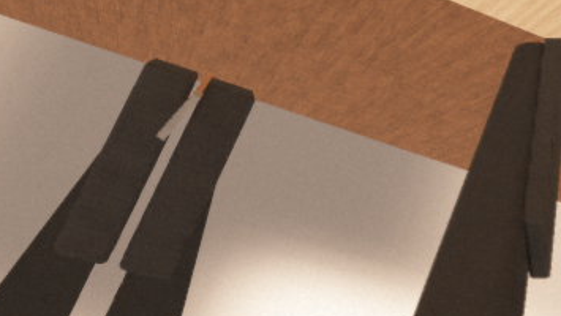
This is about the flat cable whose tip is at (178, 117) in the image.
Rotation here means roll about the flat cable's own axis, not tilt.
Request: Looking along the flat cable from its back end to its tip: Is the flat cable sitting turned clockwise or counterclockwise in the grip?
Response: Counterclockwise

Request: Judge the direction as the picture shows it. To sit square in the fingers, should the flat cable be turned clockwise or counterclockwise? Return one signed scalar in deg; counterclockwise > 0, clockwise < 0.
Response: +16

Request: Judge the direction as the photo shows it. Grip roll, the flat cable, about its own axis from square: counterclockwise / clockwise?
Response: Clockwise
